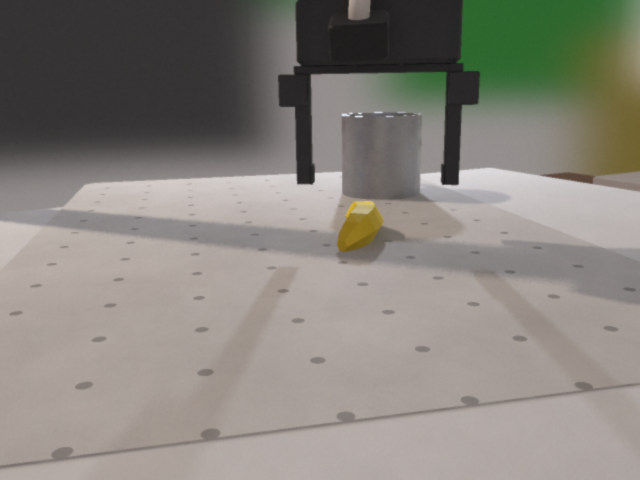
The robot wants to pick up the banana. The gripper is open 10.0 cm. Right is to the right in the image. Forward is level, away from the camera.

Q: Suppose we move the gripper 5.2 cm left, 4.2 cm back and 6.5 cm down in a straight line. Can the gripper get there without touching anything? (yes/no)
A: no
